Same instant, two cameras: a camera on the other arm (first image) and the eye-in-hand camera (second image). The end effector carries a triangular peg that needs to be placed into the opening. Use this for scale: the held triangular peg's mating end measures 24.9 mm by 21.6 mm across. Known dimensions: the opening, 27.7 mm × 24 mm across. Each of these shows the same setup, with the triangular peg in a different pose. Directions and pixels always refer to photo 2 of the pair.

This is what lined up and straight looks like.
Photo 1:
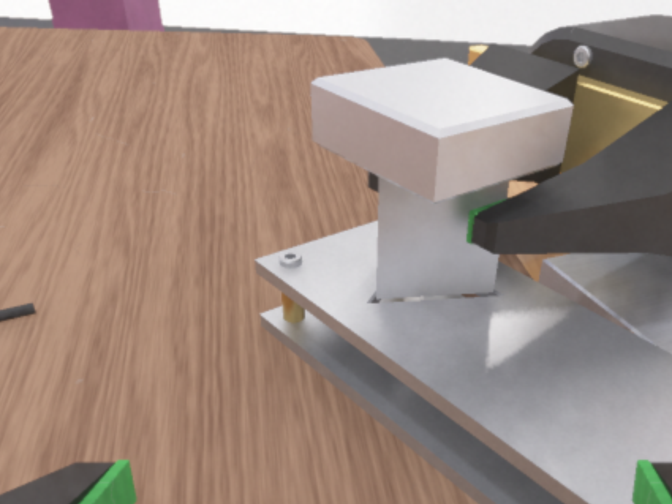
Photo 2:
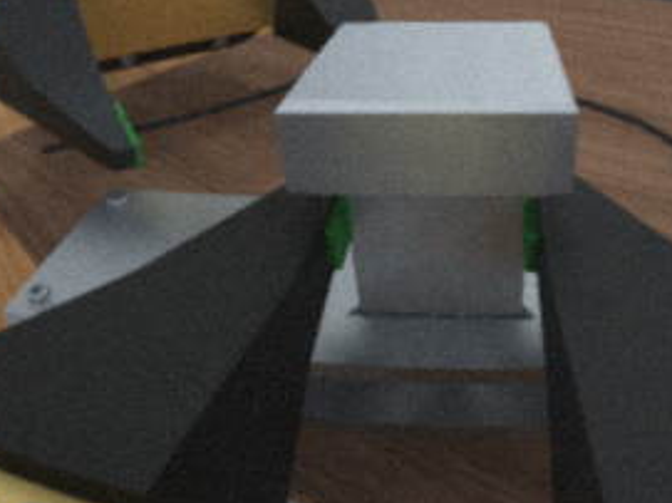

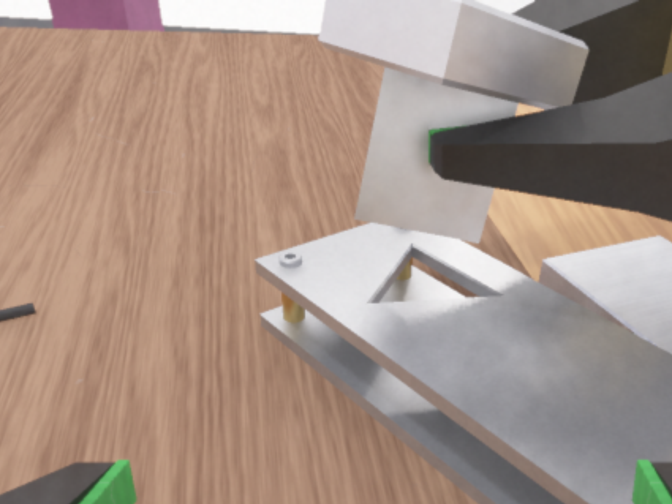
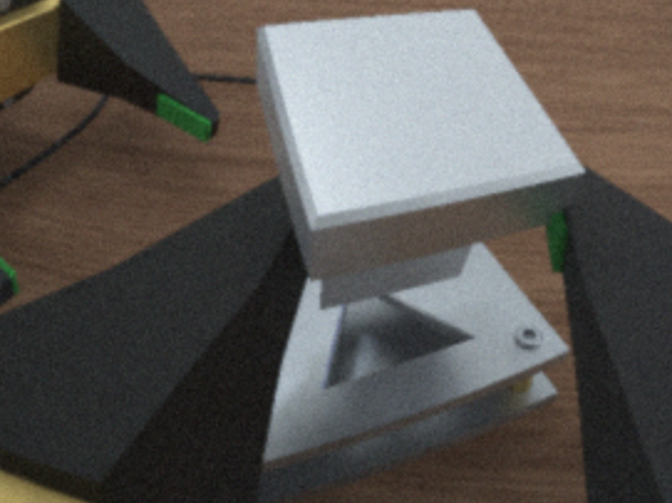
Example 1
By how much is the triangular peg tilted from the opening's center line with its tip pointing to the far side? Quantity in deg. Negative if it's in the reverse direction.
+14

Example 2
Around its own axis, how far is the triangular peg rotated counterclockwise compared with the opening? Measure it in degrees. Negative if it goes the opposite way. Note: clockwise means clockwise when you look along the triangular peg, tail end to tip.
-2

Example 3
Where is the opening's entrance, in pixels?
(382, 330)

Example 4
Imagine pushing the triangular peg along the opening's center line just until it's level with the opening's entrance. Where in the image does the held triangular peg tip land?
(381, 310)

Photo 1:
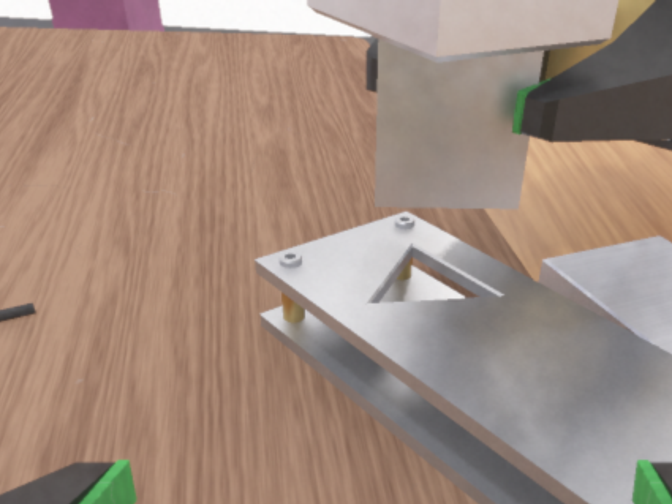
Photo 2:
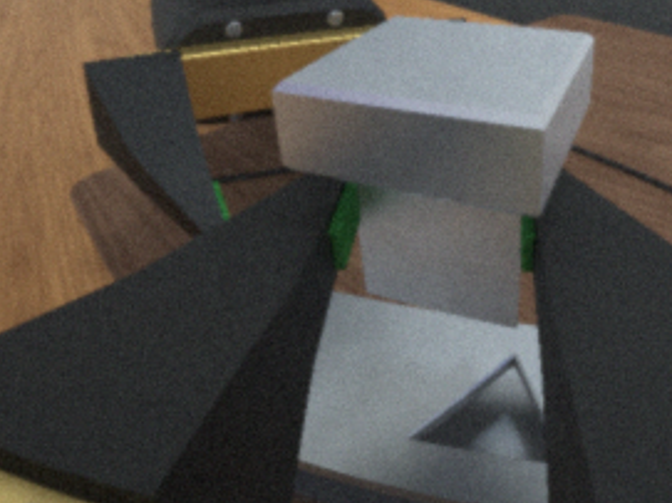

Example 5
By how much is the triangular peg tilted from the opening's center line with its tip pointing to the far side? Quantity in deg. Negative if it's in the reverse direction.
0

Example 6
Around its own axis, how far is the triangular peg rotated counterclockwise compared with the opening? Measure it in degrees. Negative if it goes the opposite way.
-6

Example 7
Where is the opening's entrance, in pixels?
(497, 417)

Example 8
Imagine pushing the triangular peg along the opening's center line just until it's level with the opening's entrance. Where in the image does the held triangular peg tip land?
(458, 380)

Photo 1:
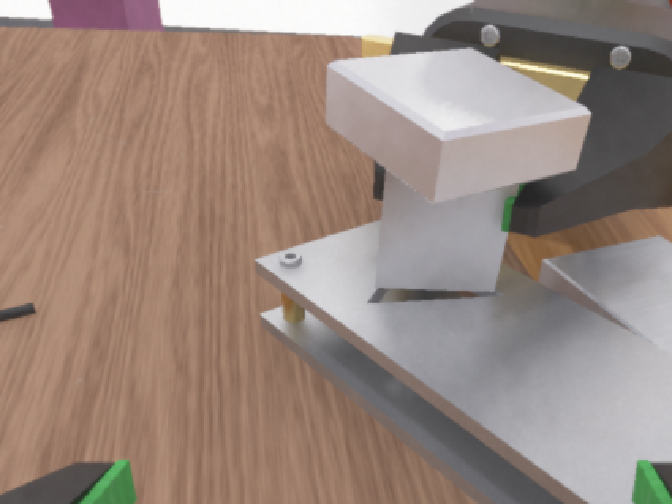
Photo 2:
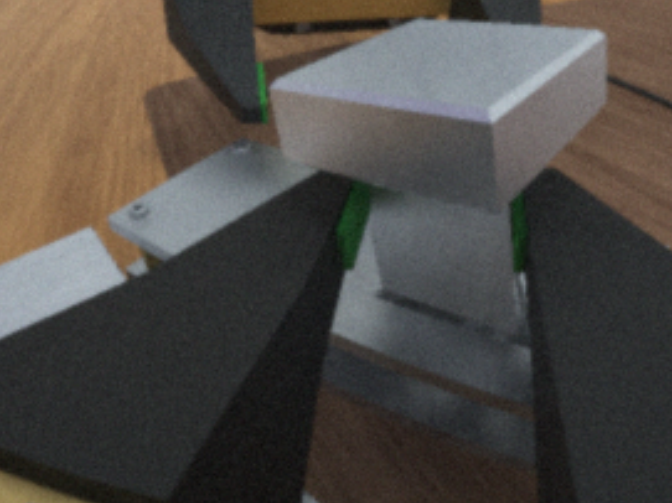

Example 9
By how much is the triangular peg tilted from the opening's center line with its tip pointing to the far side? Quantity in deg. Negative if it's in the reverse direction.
-2

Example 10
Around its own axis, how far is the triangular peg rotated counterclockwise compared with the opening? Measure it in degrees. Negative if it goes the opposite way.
-5

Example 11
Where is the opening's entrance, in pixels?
(471, 290)

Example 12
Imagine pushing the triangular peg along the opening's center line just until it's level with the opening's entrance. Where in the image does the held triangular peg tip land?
(469, 293)
